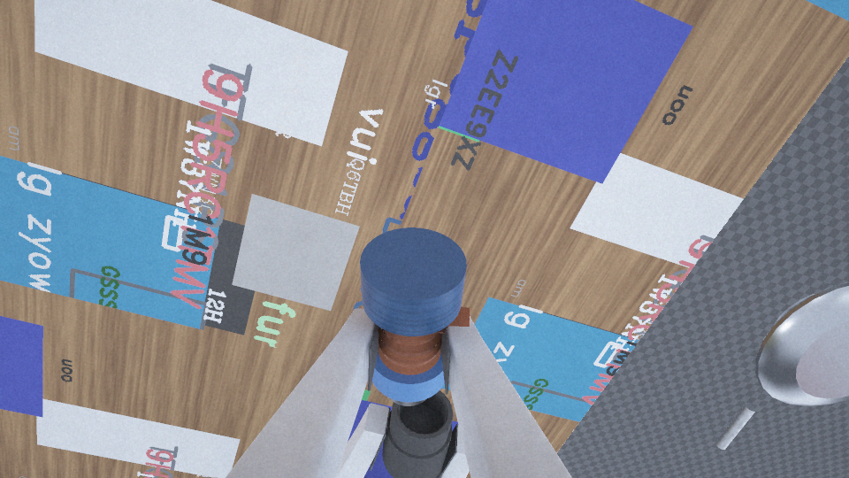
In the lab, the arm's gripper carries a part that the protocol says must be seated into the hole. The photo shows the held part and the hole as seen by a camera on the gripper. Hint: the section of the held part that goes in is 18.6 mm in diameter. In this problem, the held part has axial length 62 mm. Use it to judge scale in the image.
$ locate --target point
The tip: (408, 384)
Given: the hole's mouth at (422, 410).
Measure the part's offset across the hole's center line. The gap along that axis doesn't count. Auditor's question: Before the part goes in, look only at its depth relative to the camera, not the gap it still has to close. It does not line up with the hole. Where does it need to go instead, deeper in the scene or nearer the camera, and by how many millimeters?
Deeper in the scene, 2.3 mm
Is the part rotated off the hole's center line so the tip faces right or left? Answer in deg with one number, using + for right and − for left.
4
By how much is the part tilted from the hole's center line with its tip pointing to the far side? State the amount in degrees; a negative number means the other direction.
1
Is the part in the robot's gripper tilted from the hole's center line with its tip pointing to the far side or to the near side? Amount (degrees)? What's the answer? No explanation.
1° to the far side
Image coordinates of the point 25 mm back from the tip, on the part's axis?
(409, 341)
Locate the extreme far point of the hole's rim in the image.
(426, 390)
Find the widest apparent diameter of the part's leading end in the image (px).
48
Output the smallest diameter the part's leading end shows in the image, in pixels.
41
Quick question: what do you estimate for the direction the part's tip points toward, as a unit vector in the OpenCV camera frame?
[-0.04, 0.77, 0.64]
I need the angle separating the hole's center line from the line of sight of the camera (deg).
32
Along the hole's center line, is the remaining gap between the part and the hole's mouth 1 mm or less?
no
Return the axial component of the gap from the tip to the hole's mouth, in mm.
18.3
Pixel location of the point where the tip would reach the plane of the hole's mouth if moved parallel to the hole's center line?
(403, 411)
